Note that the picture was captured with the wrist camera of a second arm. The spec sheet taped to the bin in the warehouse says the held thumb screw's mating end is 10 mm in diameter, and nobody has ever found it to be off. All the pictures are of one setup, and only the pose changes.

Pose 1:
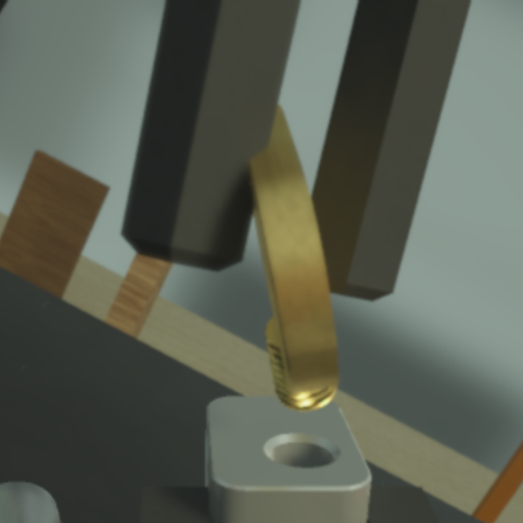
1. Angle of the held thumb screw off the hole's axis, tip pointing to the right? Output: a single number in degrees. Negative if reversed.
9

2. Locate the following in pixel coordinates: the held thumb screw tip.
(306, 390)

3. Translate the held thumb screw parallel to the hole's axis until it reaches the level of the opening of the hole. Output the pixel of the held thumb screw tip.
(302, 455)

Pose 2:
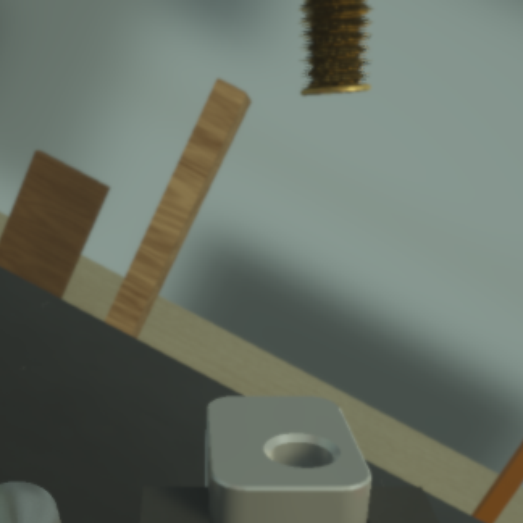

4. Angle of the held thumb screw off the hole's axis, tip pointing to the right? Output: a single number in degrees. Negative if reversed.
4

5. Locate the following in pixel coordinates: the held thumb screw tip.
(335, 93)

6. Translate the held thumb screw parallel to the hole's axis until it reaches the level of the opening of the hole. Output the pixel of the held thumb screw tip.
(309, 459)
